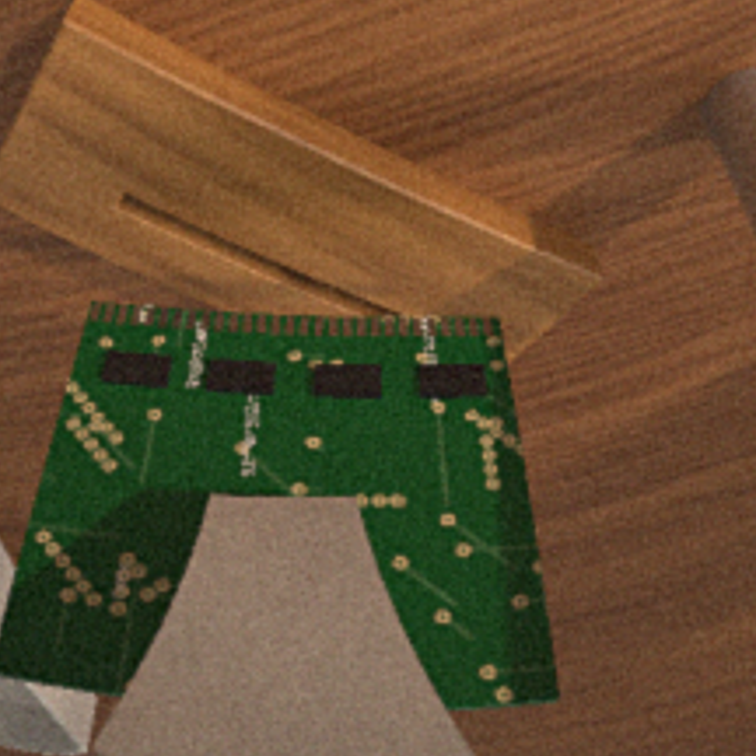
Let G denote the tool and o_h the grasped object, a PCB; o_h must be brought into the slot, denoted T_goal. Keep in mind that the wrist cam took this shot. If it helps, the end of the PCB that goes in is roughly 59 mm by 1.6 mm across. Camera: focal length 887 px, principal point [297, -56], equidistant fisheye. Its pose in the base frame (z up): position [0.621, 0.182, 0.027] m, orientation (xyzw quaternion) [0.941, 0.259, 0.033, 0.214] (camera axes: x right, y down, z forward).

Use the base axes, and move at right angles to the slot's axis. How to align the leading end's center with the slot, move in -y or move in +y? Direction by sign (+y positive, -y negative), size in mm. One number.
0
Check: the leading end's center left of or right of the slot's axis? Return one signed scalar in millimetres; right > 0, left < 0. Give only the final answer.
-1
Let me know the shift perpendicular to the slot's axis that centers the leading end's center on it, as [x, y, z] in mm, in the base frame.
[1.4, 0.0, 0.0]
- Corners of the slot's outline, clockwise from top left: [125, 194], [472, 342], [460, 353], [116, 208]
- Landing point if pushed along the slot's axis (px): [296, 281]
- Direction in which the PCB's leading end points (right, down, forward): [0.04, -0.40, 0.91]
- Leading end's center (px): [294, 317]
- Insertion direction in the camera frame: [0.05, -0.42, 0.91]
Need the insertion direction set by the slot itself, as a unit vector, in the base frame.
[0.00, 0.00, -1.00]
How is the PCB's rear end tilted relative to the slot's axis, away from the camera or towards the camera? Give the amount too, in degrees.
1° towards
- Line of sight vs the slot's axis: 47°
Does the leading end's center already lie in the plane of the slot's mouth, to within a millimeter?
No
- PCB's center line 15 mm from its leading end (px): [289, 399]
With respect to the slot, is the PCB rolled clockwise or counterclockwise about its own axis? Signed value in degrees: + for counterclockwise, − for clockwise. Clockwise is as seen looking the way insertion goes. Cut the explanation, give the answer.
+29
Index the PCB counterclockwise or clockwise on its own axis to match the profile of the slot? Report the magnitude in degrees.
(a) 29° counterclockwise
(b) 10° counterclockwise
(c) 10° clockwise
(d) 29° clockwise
d
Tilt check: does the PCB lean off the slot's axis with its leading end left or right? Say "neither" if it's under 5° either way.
neither
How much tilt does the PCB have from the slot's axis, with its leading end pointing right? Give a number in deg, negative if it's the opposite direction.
-1
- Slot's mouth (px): [304, 284]
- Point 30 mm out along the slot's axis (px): [294, 450]
